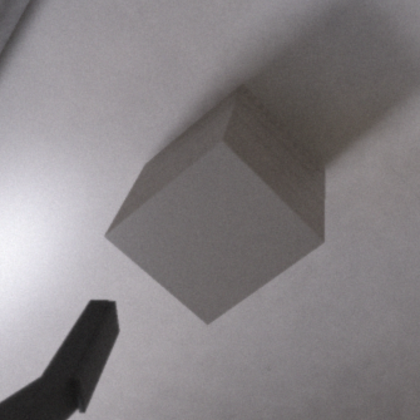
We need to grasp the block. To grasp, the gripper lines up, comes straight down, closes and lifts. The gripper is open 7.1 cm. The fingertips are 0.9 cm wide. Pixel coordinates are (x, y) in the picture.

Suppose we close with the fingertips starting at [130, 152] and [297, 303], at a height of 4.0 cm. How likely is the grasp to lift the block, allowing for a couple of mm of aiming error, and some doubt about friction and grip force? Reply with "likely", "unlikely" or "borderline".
likely
